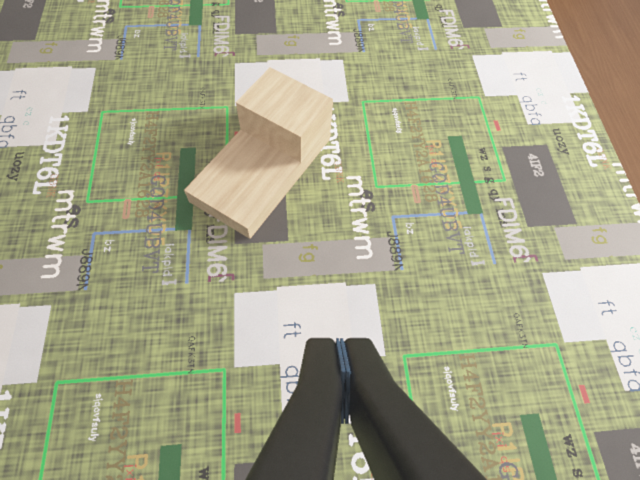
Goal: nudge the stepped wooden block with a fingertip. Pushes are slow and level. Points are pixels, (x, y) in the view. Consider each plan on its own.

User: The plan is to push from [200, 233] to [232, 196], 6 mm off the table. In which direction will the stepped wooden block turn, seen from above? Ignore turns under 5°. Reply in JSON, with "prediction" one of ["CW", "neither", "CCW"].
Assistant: {"prediction": "neither"}

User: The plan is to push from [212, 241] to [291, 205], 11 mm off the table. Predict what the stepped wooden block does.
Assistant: It slides, and turns counterclockwise by about 30° (seen from above).

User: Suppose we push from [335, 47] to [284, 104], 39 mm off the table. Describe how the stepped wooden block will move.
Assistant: It slides along with almost no turn.

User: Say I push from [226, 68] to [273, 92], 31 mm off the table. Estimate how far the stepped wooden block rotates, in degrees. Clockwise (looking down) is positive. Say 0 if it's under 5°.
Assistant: 19

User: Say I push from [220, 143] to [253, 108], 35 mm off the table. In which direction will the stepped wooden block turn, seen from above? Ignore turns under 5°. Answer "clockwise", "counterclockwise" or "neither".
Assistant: clockwise

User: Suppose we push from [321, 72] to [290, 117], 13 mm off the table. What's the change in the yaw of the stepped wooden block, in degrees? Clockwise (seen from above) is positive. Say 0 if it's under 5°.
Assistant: 0

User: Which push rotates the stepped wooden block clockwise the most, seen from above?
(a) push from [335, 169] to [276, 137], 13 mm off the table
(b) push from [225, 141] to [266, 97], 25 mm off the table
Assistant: (b)
